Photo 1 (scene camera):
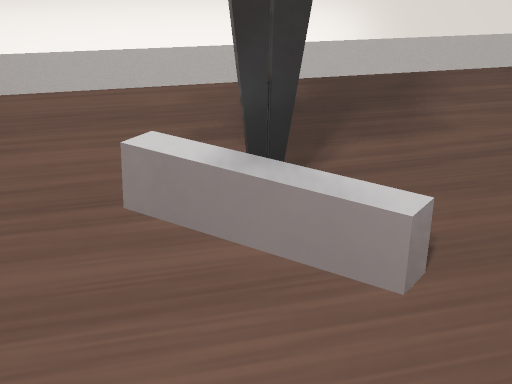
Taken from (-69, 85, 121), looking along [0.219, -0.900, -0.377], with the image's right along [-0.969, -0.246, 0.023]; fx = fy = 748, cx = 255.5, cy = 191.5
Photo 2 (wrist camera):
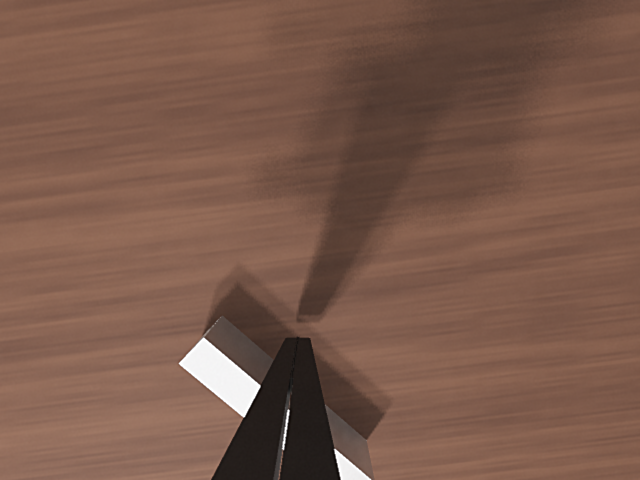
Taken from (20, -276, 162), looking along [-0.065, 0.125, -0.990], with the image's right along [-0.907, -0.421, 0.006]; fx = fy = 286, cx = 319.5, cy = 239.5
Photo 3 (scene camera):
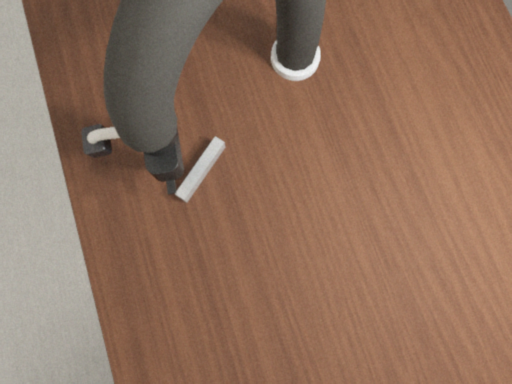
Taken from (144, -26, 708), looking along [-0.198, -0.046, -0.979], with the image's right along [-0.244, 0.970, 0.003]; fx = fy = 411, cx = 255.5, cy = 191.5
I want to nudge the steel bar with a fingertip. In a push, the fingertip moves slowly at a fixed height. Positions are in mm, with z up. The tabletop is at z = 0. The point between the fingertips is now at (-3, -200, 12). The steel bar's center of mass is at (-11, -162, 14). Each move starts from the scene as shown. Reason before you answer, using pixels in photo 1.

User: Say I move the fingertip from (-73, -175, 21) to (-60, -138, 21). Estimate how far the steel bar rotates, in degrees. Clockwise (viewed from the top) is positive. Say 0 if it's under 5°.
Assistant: Center of mass: (263, 203)
Path: (437, 191) to (393, 229)
Looking along the push, its line passes 54 mm left of the center of mass.
Pushing on the left turns it clockwise.
Answer: 17

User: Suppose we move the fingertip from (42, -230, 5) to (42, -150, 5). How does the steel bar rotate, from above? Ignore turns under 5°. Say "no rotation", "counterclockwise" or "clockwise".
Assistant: Center of mass: (263, 203)
Path: (187, 152) to (115, 218)
Looking along the push, its line passes 54 mm right of the center of mass.
Pushing on the right turns it counterclockwise.
Answer: counterclockwise

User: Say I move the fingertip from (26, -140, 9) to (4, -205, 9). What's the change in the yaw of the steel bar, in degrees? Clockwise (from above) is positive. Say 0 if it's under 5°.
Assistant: Center of mass: (263, 203)
Path: (147, 225) to (253, 170)
Looking along the push, its line passes 28 mm left of the center of mass.
Pushing on the left turns it clockwise.
Answer: 43

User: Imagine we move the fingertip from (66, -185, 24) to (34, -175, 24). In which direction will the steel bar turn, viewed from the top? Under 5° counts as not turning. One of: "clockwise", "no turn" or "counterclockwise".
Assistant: Center of mass: (263, 203)
Path: (95, 139) to (159, 154)
The line of the push goes through the center of mass.
That leaves almost no lever to turn it.
Answer: no turn

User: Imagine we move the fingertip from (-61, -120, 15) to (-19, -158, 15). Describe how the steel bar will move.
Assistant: Center of mass: (263, 203)
Path: (389, 271) to (280, 208)
Looking along the push, its line passes 2 mm right of the center of mass.
The fingertip meets that side 67° from head-on, so it slides along it, and the force ends up right of the center of mass.
That turns it counterclockwise.
Answer: It slides, and turns counterclockwise by about 15° (seen from above).
